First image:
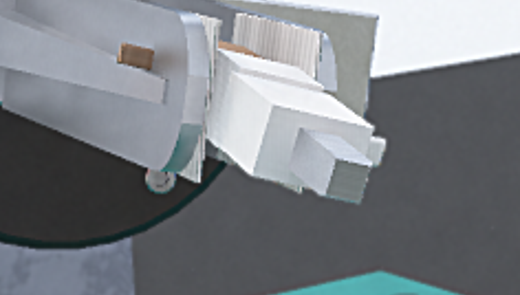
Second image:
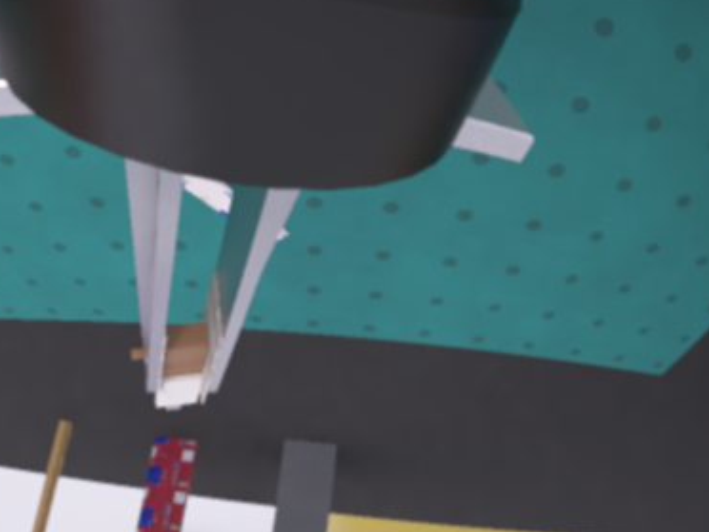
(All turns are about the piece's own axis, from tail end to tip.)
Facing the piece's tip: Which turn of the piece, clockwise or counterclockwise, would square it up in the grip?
counterclockwise
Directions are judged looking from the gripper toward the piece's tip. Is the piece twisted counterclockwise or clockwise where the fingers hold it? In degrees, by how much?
7° counterclockwise
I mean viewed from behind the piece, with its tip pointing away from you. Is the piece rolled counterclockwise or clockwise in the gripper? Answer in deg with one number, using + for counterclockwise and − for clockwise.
7
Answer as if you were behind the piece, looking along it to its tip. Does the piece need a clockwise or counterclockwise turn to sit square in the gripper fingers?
clockwise
